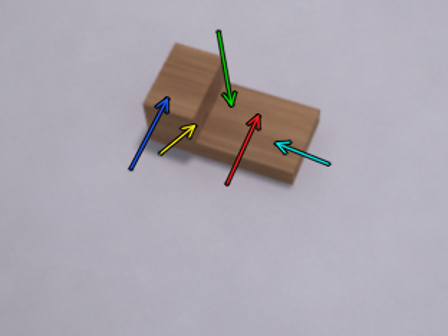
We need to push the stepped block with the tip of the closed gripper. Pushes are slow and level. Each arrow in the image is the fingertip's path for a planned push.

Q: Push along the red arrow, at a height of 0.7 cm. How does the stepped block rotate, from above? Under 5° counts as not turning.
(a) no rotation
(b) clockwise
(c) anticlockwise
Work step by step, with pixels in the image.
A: The push goes from (227, 184) to (258, 115).
In the image, it goes mostly up.
The center of mass is at (216, 112). Projected to the push's height, it's at (216, 119).
The push's line passes right of the center of mass.
Pushing up, right of the center of mass, turns it counterclockwise.
Answer: c
